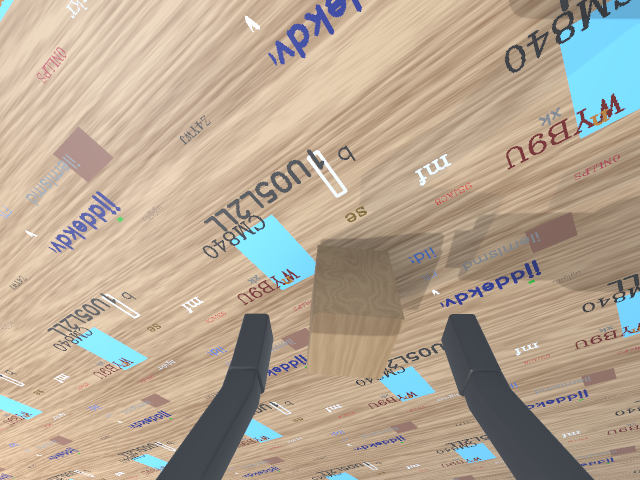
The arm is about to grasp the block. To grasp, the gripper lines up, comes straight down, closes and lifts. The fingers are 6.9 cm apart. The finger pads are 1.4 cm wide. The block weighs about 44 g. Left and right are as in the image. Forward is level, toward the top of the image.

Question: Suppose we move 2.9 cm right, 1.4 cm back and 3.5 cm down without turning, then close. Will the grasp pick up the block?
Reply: No.

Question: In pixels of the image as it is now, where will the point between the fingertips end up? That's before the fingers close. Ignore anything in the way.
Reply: (406, 290)

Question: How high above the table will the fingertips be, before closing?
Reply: 1.2 cm
